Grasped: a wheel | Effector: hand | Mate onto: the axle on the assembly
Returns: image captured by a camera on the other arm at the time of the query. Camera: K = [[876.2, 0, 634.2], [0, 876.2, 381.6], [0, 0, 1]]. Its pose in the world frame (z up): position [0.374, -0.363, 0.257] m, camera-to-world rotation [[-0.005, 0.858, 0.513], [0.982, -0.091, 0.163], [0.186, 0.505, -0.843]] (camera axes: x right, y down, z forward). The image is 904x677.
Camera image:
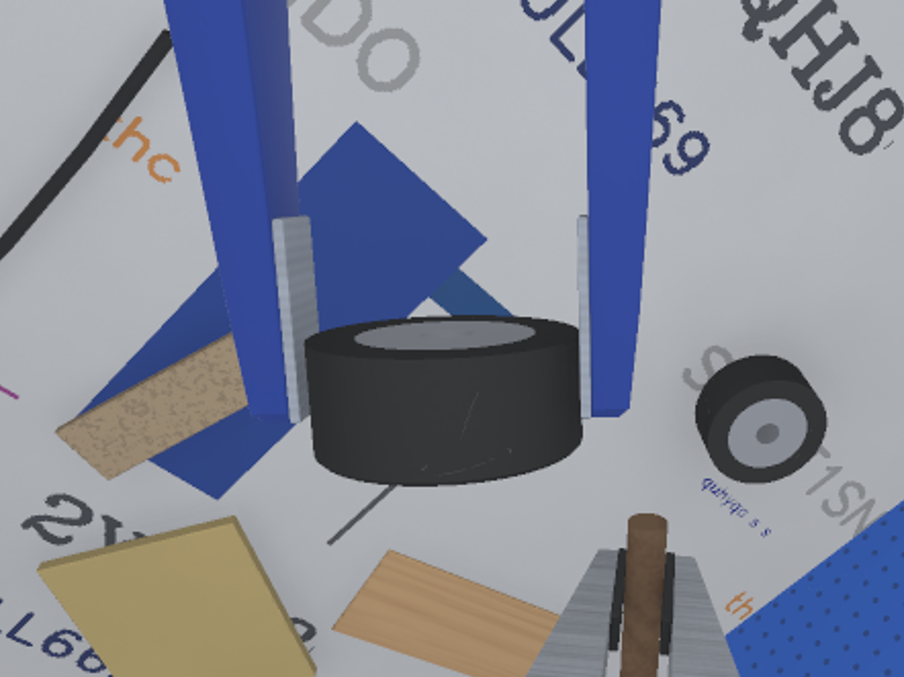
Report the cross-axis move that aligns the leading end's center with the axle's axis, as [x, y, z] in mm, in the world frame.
[1.6, 32.6, 5.7]
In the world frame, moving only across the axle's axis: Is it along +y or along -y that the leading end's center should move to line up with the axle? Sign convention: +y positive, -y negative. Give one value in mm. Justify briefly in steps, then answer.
Move right ≈ 33.1 mm, along [0.06, 0.99, 0.12]
Move to the far side ≈ -1.7 mm, along [0.22, 0.10, -0.97]
y: 33.1 × 0.99 + -1.7 × 0.1 = 32.6 mm
Final answer: 32.6
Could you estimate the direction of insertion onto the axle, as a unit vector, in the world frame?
[0.97, -0.09, 0.22]
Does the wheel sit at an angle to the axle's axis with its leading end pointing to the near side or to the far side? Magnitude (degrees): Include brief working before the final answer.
If it were straight, the wheel would be seen about 68° from end-on
It's seen about 74° from end-on
Its rear end leans 74 - 68 = 6° to the far side, so its leading end points to the near side
Final answer: Near side, 6 deg
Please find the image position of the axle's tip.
(648, 521)
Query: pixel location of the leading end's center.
(452, 445)
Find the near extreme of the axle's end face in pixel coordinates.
(649, 531)
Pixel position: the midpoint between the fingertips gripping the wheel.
(448, 411)
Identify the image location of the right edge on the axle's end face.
(667, 522)
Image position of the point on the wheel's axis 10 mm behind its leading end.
(449, 386)
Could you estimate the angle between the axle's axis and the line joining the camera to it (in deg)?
63 deg
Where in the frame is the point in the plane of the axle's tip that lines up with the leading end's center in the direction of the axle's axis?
(453, 515)
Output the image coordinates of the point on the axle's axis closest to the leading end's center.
(652, 452)
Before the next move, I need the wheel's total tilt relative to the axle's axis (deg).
6 deg
